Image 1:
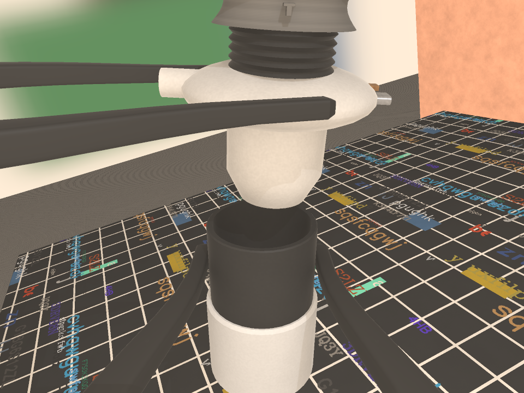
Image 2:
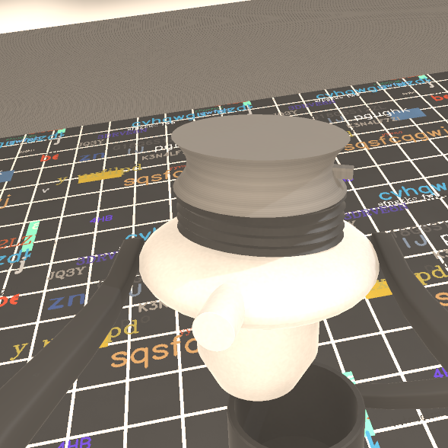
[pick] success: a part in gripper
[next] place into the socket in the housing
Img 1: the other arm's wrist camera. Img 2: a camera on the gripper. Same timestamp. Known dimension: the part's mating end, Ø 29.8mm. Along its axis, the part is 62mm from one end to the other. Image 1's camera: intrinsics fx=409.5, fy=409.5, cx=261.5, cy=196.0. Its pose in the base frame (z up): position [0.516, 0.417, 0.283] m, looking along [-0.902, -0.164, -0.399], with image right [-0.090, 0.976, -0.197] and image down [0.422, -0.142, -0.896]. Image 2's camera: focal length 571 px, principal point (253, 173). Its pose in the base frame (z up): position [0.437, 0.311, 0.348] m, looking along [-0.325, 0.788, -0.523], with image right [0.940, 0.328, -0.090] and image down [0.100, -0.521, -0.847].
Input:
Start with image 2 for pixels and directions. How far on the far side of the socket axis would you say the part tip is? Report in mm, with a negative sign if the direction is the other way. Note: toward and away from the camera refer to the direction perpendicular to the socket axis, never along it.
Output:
5.6
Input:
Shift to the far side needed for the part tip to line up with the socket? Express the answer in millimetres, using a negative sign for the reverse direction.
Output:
-5.6
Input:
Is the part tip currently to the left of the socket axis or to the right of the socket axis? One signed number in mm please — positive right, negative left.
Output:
-9.5
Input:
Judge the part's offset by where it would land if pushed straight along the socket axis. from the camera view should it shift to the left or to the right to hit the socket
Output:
to the right
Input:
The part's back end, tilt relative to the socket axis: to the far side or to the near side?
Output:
far side
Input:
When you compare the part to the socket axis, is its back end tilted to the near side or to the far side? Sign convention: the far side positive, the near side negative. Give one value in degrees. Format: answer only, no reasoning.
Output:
2
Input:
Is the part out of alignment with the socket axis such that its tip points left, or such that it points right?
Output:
left
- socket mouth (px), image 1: (262, 221)
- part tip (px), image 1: (272, 193)
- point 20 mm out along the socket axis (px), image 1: (262, 159)
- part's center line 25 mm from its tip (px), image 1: (277, 117)
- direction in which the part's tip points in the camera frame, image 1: [-0.05, 0.90, 0.44]
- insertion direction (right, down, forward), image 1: [0.00, 0.91, 0.42]
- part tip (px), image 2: (257, 372)
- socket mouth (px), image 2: (295, 403)
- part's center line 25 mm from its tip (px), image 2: (258, 284)
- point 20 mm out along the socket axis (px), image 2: (295, 335)
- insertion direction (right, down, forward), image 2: [0.02, 0.93, 0.36]
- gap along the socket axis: 4.6 mm
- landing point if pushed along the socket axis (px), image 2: (257, 386)
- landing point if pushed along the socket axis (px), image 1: (272, 206)
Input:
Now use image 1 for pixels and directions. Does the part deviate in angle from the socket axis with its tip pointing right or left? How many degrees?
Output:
3° left
